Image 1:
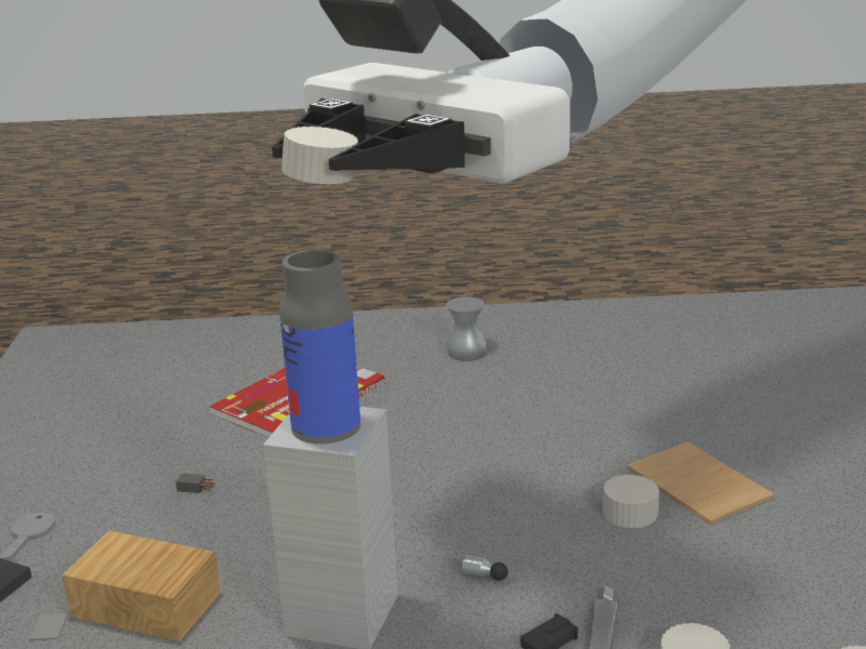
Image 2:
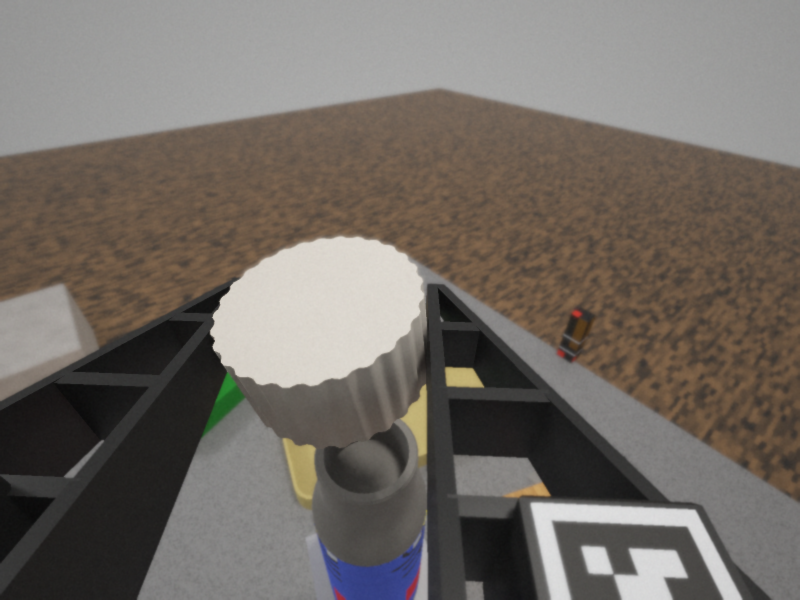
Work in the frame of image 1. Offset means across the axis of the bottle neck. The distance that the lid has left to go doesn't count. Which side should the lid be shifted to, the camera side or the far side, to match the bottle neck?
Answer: The camera side, 3.3 mm.
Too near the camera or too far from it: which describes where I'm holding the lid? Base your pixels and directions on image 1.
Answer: Too far from it.
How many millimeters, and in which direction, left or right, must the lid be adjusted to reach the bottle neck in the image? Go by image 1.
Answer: 7.2 mm, left
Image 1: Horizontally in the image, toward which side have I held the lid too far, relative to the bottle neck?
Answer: The right.
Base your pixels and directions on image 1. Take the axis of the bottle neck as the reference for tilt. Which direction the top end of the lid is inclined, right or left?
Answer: It is inclined to the right.
